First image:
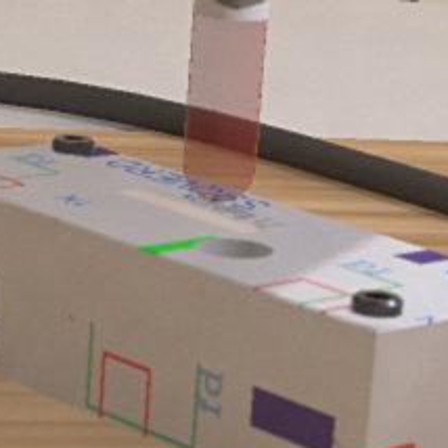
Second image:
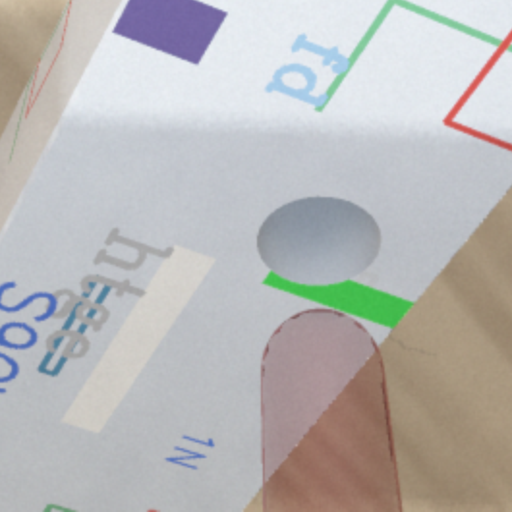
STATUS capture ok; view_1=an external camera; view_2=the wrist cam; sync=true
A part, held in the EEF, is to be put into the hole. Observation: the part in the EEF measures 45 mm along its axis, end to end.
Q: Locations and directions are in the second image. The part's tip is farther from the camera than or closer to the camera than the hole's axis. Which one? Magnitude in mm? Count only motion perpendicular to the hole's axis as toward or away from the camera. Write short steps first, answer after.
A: The second image: tip at x=318, y=324, hole at x=318, y=242
The first image: tip at x=216, y=200, hole at x=234, y=248
Let g be the gap along the axis, d the offset away from the second image's camera, and s the offset to the right in the second image
s ≈ -0.5 mm
In the second image it looks 5.8 mm out along the axis: 0.73 g + 0.69 d = 5.8
In the first image it looks -2.5 mm across the axis (right is positive): -0.96 d - 0.26 s = -2.5
Solving: g = 5.4 mm, d = 2.7 mm
Answer: 2.7 mm farther
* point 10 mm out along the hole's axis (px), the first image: x=240, y=166
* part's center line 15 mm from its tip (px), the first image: x=225, y=75
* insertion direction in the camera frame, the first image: [-0.07, 0.94, 0.34]
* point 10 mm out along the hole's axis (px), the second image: x=327, y=351
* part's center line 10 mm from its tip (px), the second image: x=327, y=447
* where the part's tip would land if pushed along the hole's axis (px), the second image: x=314, y=267
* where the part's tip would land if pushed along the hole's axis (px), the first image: x=213, y=244
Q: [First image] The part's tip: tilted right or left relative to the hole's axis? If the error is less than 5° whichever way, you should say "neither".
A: neither
